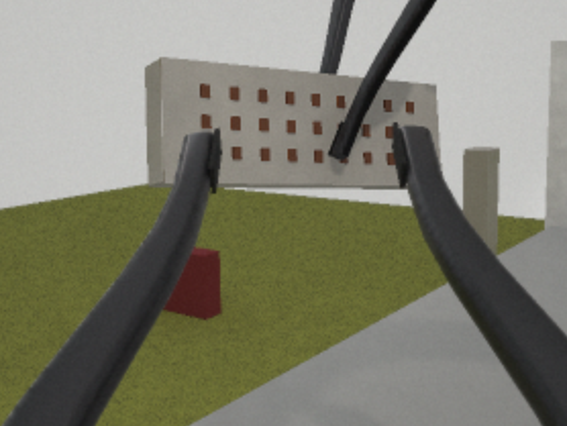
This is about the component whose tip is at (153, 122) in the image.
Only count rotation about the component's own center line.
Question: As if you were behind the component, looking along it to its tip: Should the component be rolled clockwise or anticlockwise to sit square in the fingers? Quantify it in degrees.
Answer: 17° anticlockwise
